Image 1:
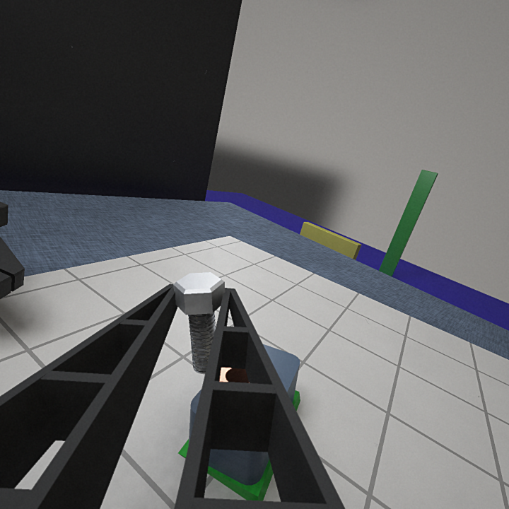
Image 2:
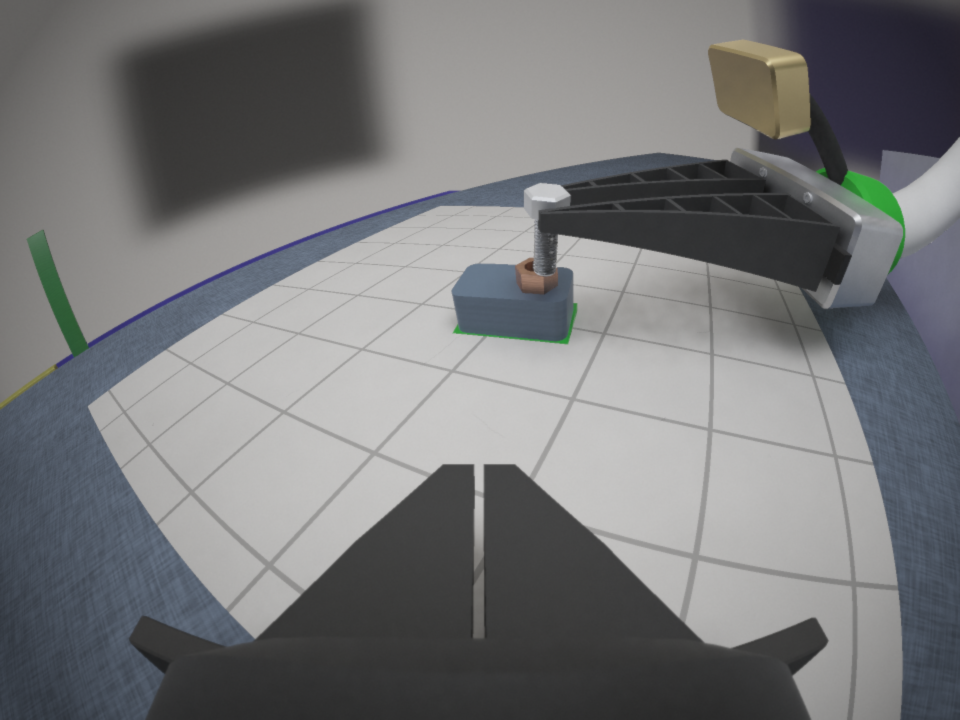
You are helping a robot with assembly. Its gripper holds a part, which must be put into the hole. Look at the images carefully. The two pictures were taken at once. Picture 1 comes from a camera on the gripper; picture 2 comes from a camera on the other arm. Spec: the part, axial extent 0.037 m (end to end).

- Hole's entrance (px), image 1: x=238, y=376
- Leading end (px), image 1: x=205, y=365
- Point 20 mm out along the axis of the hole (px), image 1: x=243, y=333
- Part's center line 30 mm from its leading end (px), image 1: x=200, y=299
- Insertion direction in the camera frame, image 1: [-0.11, 0.95, 0.29]
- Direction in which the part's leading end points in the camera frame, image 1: [0.01, 0.94, 0.34]
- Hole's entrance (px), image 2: x=535, y=266
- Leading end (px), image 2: x=544, y=270
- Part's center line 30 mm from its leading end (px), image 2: x=546, y=207
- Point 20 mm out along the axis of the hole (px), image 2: x=533, y=226
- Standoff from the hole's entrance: 4.7 mm
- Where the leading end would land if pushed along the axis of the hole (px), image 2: x=545, y=279
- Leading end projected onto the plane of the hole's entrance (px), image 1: x=204, y=375

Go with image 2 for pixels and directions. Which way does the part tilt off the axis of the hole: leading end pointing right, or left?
Left

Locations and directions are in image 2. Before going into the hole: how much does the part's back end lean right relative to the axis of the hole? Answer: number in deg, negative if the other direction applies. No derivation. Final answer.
4

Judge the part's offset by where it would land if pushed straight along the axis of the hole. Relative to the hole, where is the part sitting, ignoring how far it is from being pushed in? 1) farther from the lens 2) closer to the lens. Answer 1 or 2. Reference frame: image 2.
2

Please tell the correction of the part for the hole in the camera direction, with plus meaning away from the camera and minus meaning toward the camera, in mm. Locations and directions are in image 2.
+13.0 mm

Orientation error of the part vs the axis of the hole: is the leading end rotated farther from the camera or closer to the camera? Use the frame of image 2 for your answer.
Farther

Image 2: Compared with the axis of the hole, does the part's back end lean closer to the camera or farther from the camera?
Closer

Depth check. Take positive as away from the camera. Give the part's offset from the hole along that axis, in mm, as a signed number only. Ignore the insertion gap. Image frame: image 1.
-0.8

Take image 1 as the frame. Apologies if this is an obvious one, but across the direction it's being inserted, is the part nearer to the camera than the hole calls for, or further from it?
nearer
